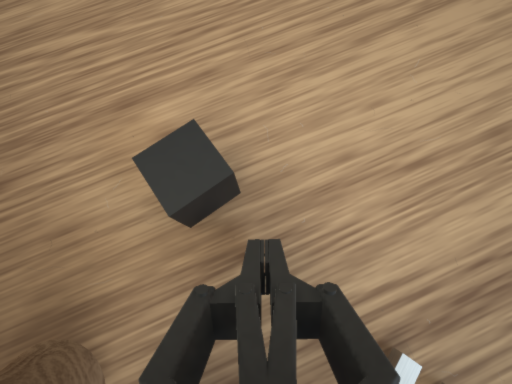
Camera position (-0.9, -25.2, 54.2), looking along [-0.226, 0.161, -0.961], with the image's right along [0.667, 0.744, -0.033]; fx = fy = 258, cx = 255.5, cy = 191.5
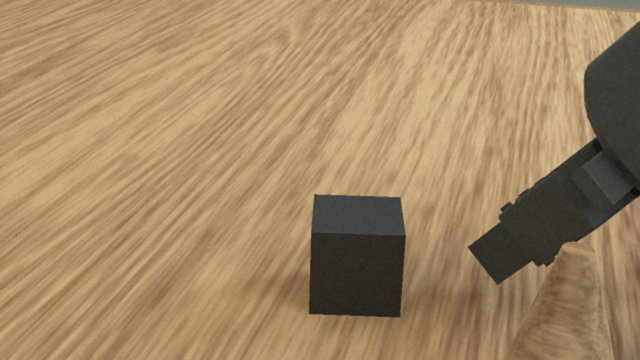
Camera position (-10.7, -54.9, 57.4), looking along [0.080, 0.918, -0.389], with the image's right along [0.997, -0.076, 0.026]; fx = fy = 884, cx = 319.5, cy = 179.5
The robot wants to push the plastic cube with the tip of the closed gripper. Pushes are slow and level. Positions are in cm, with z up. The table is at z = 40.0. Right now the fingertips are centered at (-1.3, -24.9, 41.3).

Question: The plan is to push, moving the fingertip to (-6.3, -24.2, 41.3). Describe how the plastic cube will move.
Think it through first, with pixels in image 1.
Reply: The push goes from (264, 255) to (210, 175).
In image 1, it goes mostly up.
The center of mass is at (192, 177).
The push's line passes right of the center of mass.
Pushing up, right of the center of mass, turns it counterclockwise.
Answer: It slides, and turns counterclockwise by about 30° (seen from above).
